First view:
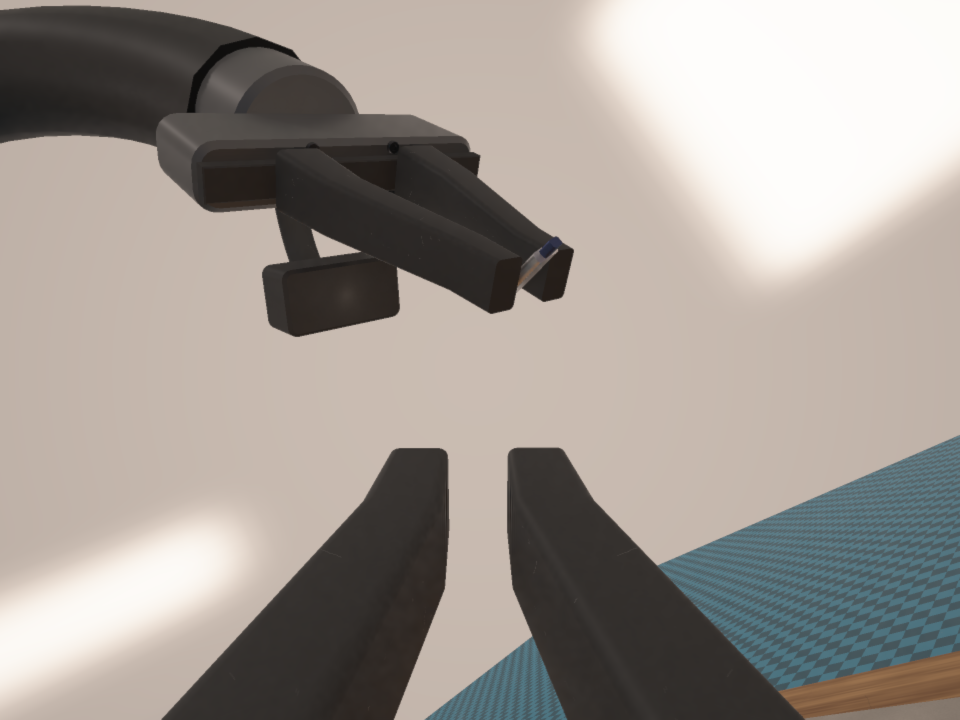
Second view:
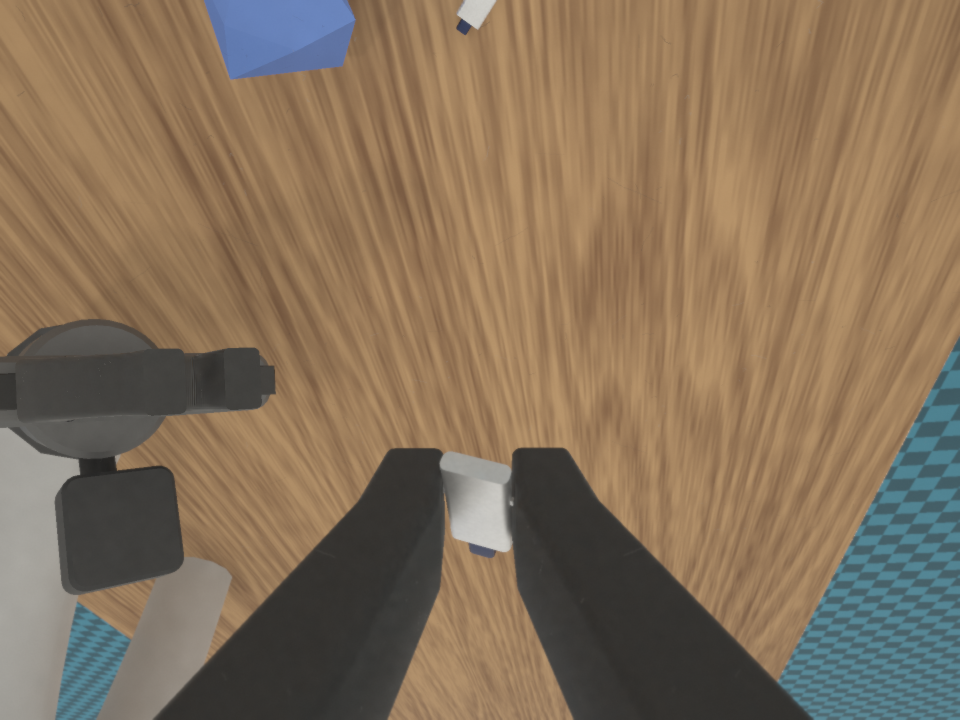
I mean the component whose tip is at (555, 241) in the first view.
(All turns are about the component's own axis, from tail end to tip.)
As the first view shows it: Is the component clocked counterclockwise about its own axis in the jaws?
Yes

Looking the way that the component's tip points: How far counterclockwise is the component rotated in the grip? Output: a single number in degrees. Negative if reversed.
-18

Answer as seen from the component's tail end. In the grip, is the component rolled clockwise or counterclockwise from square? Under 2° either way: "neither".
Clockwise
